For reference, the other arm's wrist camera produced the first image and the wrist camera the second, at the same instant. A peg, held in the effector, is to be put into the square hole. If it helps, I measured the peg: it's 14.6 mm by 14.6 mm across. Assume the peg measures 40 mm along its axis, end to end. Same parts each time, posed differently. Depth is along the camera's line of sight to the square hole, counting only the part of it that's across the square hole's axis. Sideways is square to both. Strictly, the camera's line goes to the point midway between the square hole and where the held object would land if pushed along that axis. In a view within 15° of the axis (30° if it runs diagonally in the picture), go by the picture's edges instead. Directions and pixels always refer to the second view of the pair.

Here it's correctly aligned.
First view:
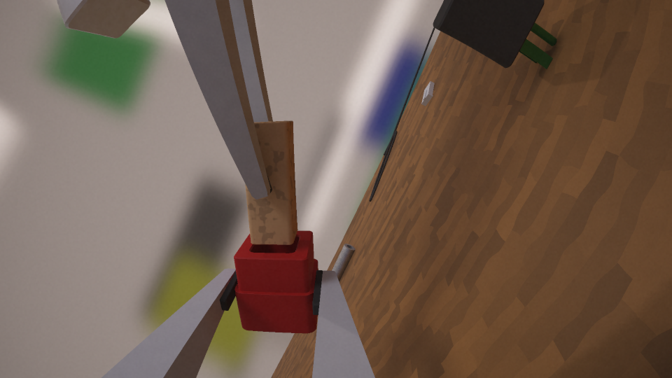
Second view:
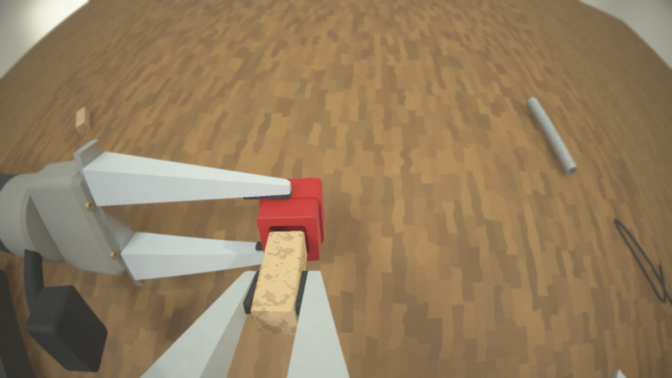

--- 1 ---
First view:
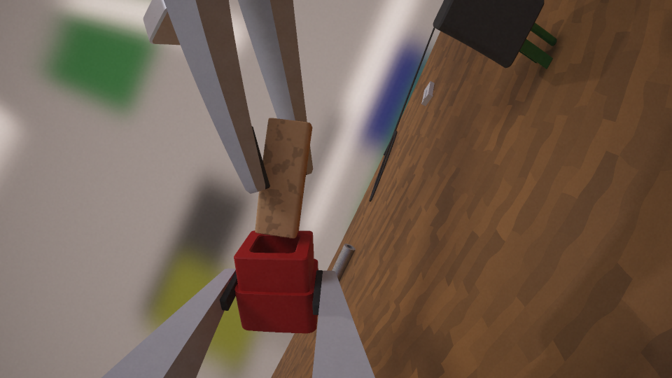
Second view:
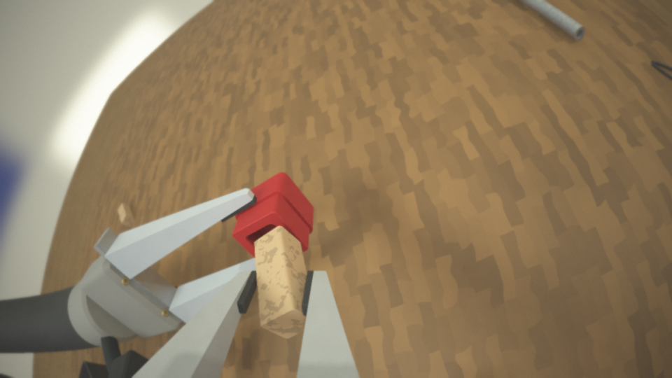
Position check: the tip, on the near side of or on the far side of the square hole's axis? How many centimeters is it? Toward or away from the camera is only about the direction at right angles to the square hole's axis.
near side, 0.33 cm
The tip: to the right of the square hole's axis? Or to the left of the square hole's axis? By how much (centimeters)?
right, 0.33 cm
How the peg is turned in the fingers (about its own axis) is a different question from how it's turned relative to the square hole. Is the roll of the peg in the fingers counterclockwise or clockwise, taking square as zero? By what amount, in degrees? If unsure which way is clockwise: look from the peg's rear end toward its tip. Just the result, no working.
counterclockwise, 30 degrees
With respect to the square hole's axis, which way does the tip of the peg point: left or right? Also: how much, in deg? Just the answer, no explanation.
left, 12 degrees
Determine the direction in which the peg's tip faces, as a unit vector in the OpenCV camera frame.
[-0.23, -0.57, 0.79]
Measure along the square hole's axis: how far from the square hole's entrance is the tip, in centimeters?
0.26 cm

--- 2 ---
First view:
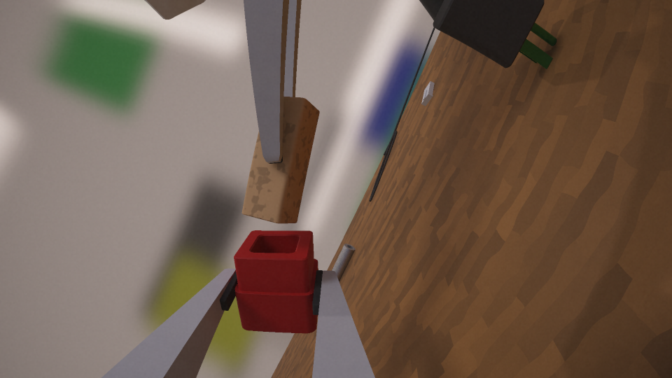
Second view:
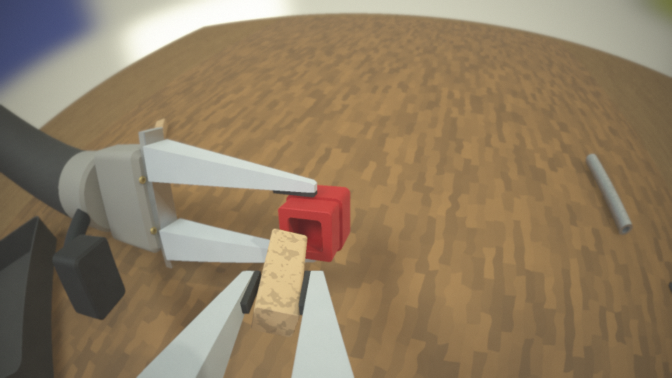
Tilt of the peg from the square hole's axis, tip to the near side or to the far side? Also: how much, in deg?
0 degrees
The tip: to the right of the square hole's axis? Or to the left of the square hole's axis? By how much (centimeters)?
left, 0.34 cm
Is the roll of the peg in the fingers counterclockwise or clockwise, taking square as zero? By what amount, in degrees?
clockwise, 18 degrees
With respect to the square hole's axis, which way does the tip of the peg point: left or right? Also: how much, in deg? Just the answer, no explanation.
left, 20 degrees
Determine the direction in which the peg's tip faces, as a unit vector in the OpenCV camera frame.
[-0.01, -0.52, 0.86]
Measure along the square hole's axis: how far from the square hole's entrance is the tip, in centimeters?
1.05 cm

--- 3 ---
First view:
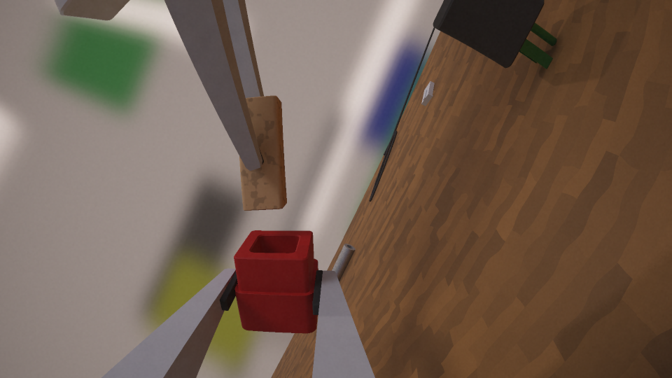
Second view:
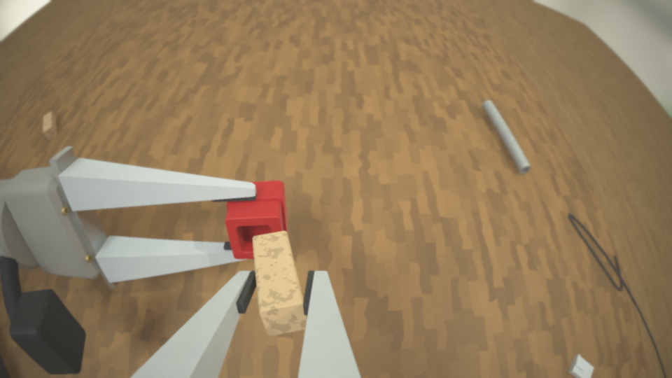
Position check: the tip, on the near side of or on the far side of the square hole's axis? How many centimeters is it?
near side, 0.62 cm
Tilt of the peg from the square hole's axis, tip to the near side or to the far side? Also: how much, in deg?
far side, 4 degrees
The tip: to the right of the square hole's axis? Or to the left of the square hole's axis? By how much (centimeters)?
right, 0.77 cm
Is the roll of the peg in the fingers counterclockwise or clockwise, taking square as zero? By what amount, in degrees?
0 degrees
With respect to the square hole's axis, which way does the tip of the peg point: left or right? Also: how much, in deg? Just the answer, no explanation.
left, 8 degrees
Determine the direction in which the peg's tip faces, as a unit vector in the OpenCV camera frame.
[-0.26, -0.47, 0.84]
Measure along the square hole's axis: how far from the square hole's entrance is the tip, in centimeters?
1.07 cm

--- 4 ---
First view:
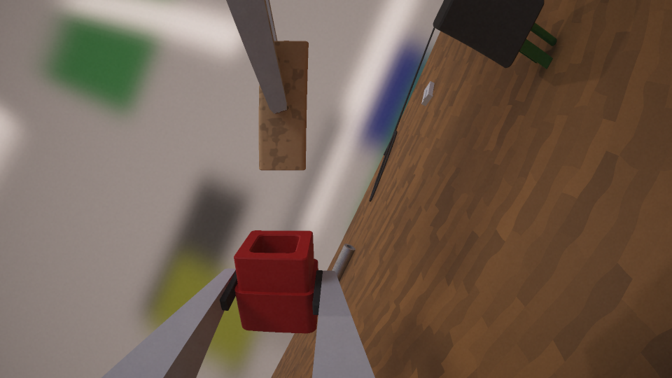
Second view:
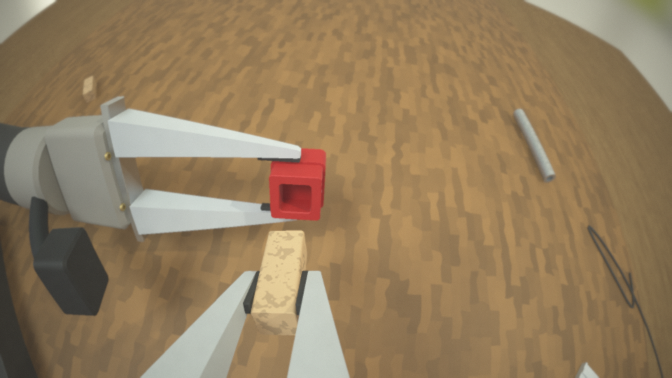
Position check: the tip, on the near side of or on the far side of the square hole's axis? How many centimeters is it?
far side, 0.44 cm
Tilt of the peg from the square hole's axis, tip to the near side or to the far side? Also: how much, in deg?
near side, 2 degrees
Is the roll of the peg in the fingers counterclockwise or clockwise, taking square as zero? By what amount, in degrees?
0 degrees
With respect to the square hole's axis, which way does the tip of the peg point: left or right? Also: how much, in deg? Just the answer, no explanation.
0 degrees
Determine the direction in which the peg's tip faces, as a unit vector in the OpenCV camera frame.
[-0.01, -0.55, 0.84]
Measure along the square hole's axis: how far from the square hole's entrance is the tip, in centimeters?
2.72 cm

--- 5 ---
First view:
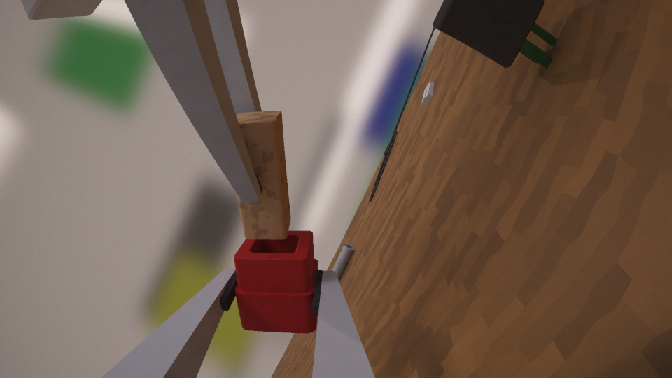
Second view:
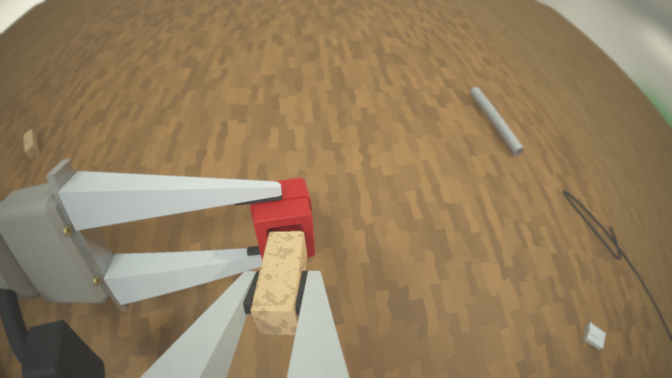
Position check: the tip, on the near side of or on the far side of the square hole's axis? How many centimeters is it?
near side, 0.22 cm
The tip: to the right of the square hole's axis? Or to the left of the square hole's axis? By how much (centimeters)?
right, 0.07 cm
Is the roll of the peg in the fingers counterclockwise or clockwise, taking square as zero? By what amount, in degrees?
0 degrees
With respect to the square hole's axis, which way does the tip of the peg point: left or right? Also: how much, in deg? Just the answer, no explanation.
right, 13 degrees
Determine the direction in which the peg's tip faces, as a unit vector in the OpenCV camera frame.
[-0.01, -0.52, 0.86]
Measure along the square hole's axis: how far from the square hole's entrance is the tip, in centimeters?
0.54 cm
